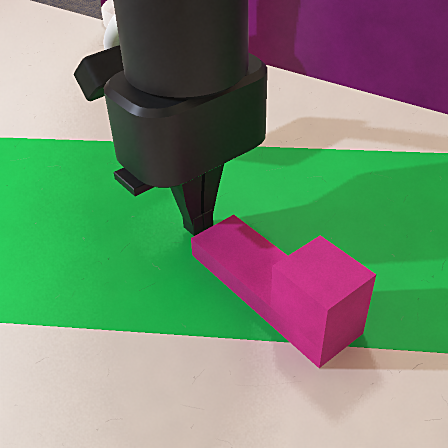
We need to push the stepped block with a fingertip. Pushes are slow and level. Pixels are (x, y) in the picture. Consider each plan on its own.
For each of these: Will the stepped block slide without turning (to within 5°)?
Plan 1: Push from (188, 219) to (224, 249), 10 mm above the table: Yes.
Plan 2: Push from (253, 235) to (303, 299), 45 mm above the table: No.
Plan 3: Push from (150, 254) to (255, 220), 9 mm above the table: No.
